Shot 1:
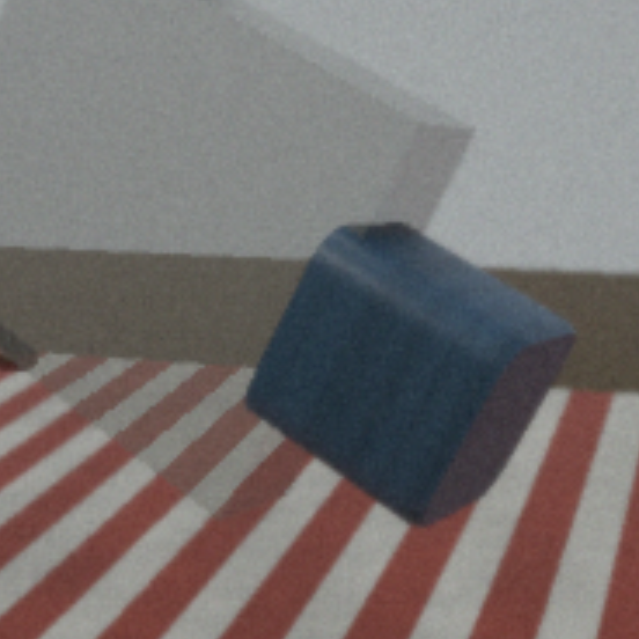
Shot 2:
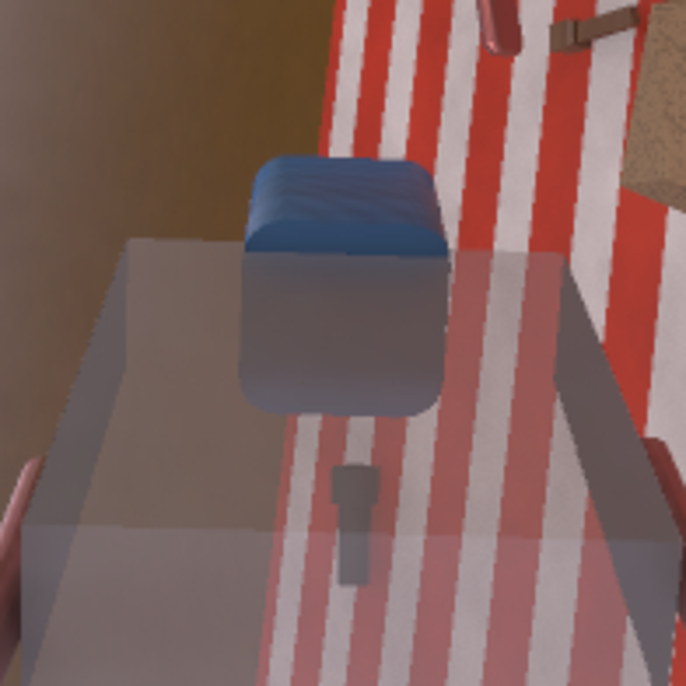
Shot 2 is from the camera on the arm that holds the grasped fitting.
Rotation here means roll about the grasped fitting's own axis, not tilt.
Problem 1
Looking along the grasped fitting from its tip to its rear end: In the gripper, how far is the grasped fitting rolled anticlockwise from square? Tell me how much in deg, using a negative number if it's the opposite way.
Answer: 4

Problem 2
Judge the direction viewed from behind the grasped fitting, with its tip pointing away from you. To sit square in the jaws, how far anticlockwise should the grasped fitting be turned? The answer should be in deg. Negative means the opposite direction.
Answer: 4

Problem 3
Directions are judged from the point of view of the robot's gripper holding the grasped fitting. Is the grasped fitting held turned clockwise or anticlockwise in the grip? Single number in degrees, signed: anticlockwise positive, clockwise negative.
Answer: -4
